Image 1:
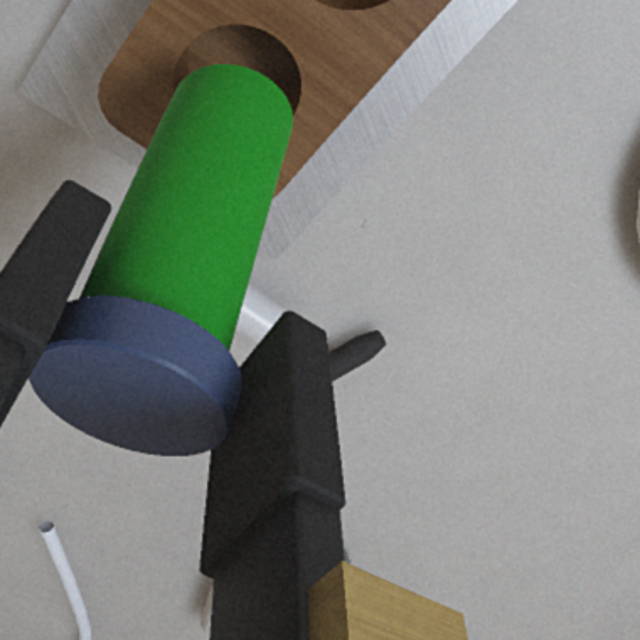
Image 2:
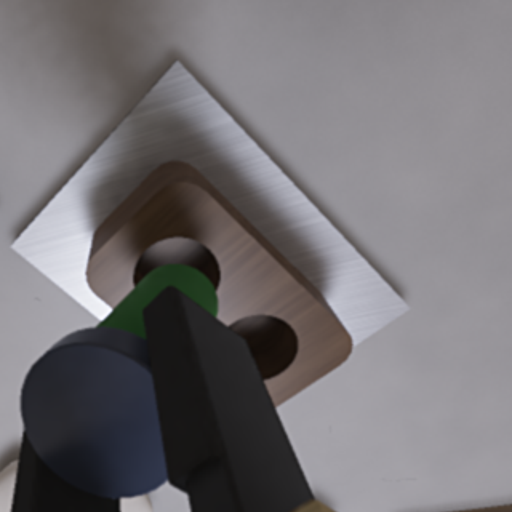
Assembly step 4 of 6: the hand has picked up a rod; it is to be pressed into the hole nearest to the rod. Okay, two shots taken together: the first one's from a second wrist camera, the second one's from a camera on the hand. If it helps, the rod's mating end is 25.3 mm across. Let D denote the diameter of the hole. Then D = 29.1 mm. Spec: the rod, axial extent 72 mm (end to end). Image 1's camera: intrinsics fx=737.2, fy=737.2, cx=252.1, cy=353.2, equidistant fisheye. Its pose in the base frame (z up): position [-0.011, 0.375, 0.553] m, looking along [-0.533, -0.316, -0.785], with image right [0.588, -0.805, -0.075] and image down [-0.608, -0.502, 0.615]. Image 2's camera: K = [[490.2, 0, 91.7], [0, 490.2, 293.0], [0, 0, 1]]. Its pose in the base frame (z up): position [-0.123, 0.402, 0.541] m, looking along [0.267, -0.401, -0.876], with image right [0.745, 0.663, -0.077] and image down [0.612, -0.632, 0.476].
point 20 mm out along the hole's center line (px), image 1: (227, 115)
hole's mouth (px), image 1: (236, 86)
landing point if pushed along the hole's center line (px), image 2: (174, 280)
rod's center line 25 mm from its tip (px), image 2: (158, 331)
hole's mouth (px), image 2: (176, 278)

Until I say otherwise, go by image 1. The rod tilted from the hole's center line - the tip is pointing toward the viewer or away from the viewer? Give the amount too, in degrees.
19 degrees toward

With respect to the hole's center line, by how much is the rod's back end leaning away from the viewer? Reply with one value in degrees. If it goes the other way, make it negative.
+19
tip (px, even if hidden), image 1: (234, 109)
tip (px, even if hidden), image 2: (177, 301)
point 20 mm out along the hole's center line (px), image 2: (181, 308)
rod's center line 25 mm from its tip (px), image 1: (203, 189)
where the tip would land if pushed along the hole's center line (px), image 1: (240, 88)
